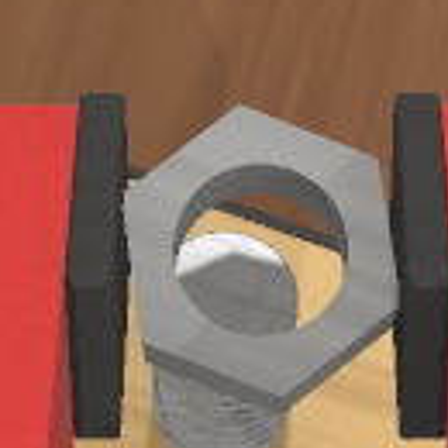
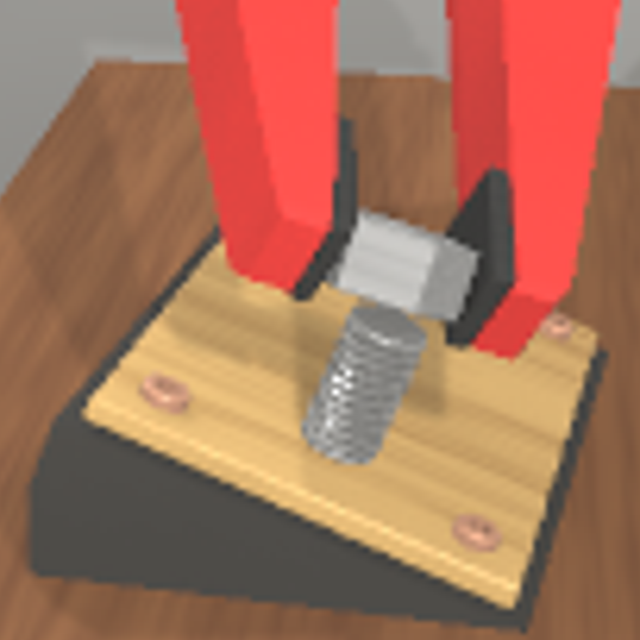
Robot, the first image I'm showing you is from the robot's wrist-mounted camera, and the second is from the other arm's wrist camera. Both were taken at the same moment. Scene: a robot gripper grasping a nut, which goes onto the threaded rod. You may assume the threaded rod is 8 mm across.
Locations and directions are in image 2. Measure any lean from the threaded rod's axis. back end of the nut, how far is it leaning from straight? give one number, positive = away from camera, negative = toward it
+17°

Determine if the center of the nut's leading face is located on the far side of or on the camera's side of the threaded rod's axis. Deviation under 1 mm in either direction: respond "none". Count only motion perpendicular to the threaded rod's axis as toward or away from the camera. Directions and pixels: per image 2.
none
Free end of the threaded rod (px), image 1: [224, 292]
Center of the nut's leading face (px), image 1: [259, 275]
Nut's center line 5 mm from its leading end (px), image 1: [260, 256]
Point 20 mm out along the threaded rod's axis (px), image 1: [231, 86]
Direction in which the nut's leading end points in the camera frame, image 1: [-0.01, 0.23, 0.97]
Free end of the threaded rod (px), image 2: [389, 323]
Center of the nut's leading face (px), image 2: [380, 297]
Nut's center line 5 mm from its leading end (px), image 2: [398, 246]
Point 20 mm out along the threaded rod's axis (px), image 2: [471, 134]
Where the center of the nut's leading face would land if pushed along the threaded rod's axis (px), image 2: [372, 318]
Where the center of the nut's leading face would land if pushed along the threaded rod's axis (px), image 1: [258, 295]

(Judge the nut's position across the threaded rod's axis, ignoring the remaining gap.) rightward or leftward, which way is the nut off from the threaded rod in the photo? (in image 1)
rightward

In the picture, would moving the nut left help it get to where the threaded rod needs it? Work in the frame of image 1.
Yes

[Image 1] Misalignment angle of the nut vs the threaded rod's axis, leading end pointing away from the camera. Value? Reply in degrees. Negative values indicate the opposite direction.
18

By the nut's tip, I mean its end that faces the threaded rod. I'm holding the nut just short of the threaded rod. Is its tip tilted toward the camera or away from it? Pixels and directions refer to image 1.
Away from the camera.
